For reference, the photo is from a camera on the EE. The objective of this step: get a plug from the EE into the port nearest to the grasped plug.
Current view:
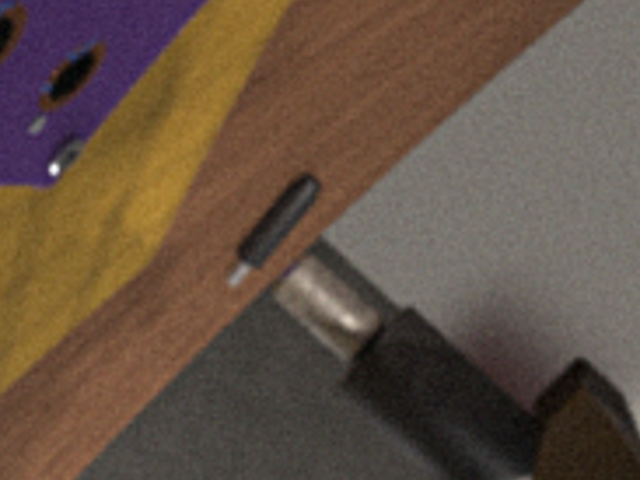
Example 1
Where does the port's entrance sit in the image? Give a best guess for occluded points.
(72,76)

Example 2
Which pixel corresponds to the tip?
(287,269)

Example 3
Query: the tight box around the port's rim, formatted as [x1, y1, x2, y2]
[49, 51, 95, 100]

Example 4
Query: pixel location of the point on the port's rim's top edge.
(94,52)

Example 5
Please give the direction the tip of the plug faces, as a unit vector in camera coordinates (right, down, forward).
[-0.73, -0.67, -0.13]

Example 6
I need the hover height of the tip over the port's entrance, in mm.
28.9

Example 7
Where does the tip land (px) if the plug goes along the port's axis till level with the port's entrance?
(83,77)

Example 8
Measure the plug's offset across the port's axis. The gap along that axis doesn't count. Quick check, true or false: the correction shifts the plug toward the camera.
True

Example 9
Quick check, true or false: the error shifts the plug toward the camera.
False

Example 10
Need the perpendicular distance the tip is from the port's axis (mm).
2.6
